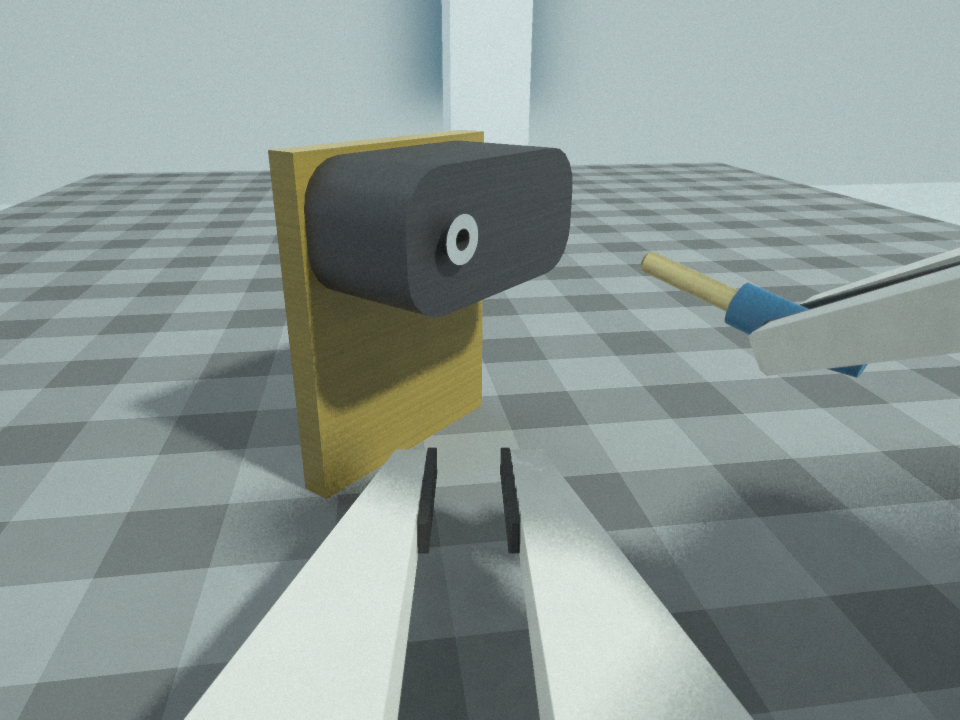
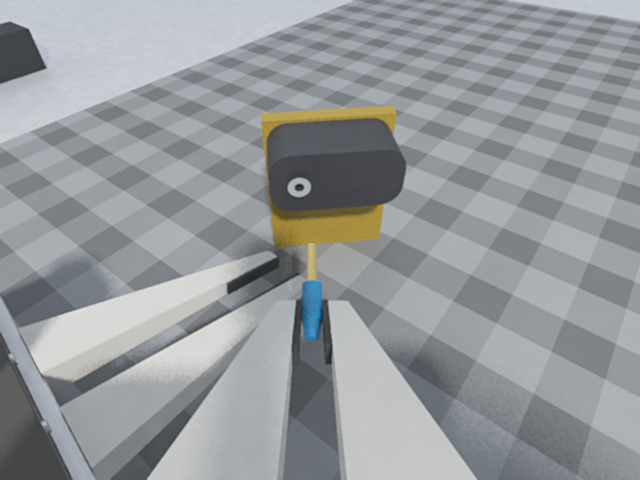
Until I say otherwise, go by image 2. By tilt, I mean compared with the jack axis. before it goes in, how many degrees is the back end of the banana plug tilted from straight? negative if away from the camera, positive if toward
-12°

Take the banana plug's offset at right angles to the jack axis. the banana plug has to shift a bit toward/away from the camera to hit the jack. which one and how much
away, 1.6 mm

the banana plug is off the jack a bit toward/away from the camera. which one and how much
toward, 1.6 mm

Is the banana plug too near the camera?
Yes

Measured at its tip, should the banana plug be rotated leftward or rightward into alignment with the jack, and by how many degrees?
Leftward, 7°

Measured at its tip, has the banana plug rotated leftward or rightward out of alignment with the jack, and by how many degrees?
Rightward, 7°

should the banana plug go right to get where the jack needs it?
no

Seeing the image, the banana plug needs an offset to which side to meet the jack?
The left

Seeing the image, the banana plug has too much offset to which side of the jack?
The right
